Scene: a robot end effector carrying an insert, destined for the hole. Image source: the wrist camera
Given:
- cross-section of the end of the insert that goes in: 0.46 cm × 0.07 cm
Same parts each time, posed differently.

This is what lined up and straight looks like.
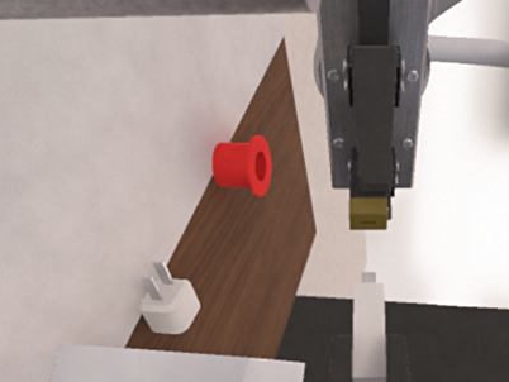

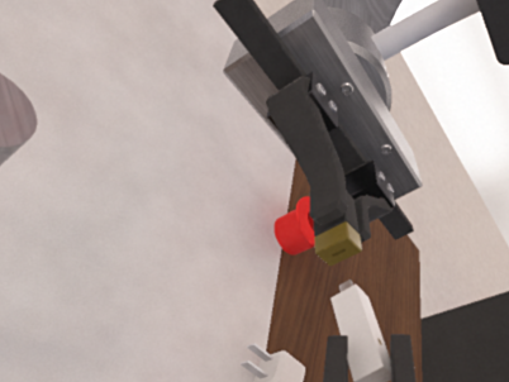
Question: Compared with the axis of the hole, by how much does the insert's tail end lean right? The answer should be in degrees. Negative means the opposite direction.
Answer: 8
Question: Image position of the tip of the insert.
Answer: [345, 282]

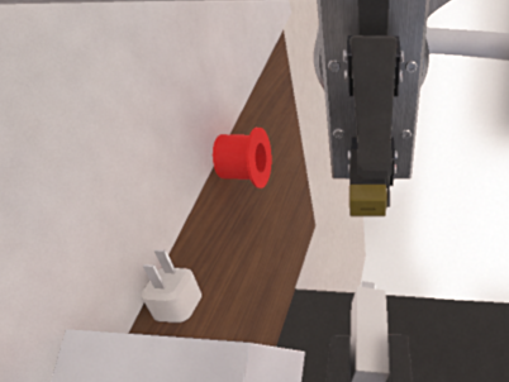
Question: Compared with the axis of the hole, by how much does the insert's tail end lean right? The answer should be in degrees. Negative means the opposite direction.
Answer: 0
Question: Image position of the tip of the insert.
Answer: [368, 282]

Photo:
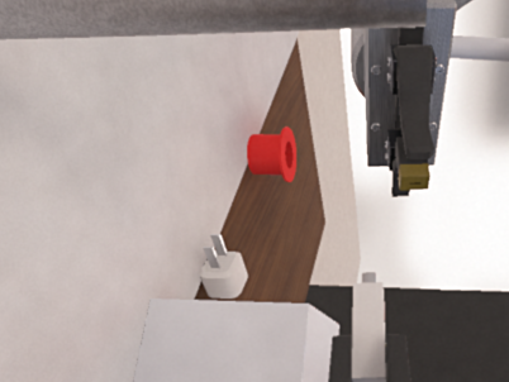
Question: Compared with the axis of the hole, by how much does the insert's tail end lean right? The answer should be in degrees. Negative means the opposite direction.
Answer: -2
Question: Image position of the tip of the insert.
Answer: [368, 272]

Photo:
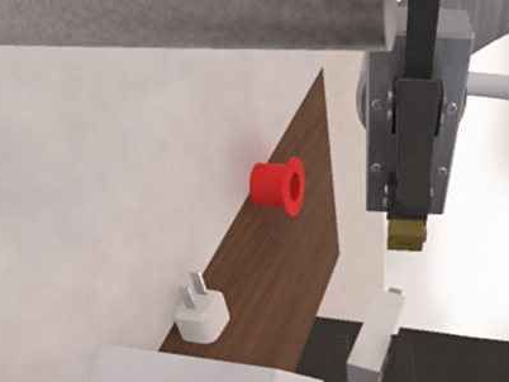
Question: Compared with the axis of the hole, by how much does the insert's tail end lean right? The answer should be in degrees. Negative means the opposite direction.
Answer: -13
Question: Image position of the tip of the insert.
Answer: [396, 289]
